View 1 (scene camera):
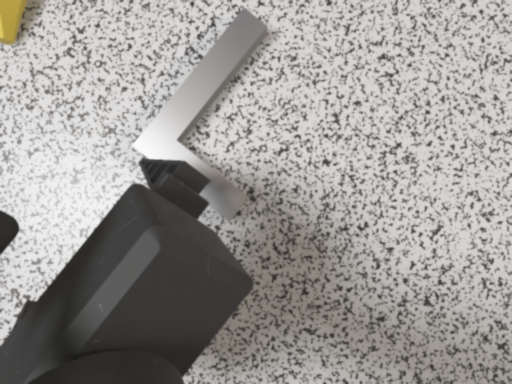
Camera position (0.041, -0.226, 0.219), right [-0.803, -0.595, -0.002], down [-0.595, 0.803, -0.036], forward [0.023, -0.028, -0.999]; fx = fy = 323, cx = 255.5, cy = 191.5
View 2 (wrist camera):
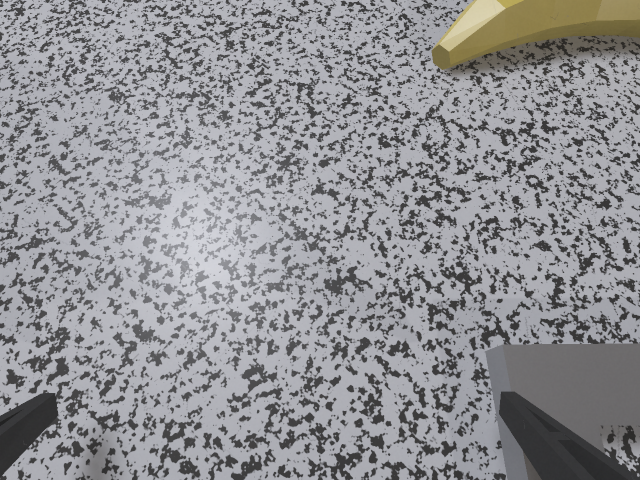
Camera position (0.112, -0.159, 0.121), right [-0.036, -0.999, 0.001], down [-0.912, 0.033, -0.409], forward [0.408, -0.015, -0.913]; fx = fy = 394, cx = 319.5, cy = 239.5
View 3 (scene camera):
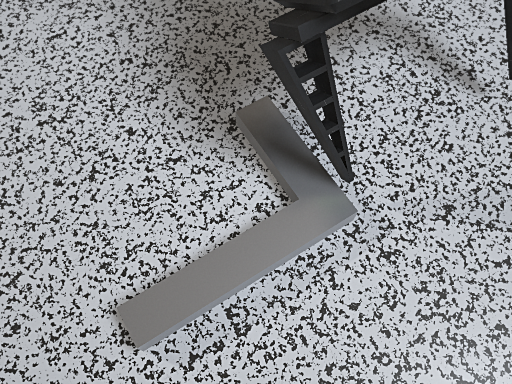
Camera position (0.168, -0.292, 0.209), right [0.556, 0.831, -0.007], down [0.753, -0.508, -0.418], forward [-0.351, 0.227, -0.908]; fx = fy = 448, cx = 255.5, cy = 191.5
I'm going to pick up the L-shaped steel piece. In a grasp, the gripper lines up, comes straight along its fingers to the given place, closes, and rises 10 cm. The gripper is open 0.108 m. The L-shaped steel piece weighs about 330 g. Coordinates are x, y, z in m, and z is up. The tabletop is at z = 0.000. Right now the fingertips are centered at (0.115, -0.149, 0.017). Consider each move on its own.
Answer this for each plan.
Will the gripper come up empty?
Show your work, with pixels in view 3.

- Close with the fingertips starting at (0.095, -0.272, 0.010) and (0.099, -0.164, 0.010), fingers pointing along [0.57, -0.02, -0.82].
Open fingertips: (208, 229) and (388, 126)
Their height above the table: 0.010 m
Way in: clear.
The fingers overlap it by 0.005 m from their tips.
Width at the pads: 0.019 m
Once gripped, the pads press on it head-on.
Weight: about 330 g
Center of mass: (257, 220)
The pads can hold that.
Answer: No.

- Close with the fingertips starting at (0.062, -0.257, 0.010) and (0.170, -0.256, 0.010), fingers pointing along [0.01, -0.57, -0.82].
Open fingertips: (199, 163) and (333, 348)
Their height above the table: 0.010 m
Way in: clear.
The fingers overlap it by 0.005 m from their tips.
Width at the pads: 0.019 m
Once gripped, the pads press on it head-on.
Weight: about 330 g
Center of mass: (257, 220)
The pads can hold that.
Answer: No.
